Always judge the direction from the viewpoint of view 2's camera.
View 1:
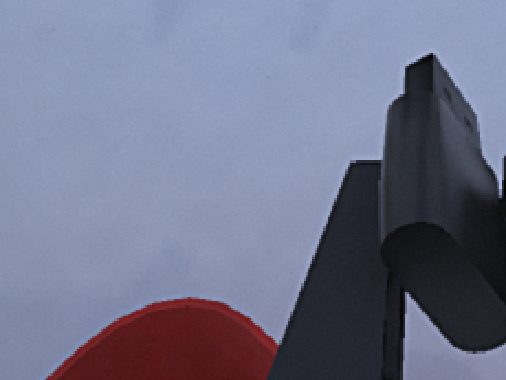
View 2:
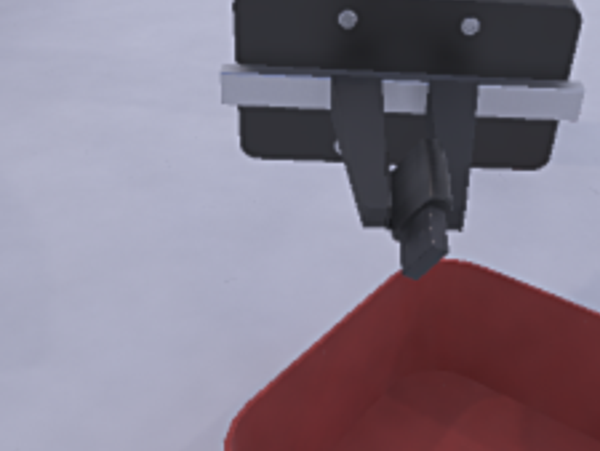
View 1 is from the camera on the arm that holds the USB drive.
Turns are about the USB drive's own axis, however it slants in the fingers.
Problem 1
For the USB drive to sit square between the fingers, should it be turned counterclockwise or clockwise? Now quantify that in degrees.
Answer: counterclockwise, 30 deg
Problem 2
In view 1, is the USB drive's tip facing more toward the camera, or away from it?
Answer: away
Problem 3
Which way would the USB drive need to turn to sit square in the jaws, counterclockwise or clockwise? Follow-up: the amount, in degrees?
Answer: counterclockwise, 30 deg
